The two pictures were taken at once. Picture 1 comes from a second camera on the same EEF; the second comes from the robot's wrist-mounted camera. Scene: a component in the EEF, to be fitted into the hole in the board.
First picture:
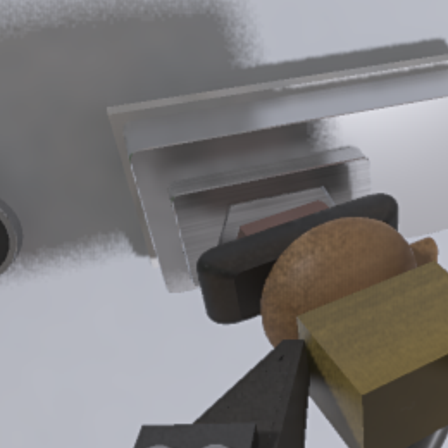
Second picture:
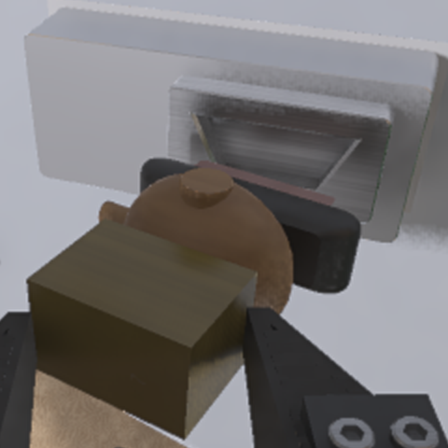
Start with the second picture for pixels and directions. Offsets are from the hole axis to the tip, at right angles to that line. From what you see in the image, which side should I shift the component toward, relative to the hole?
The left

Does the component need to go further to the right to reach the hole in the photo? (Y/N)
N

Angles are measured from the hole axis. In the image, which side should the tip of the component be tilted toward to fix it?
Left

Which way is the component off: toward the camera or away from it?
Away from the camera, 3.7 mm.

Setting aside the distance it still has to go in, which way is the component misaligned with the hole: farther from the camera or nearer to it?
Farther

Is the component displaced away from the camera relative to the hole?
Yes
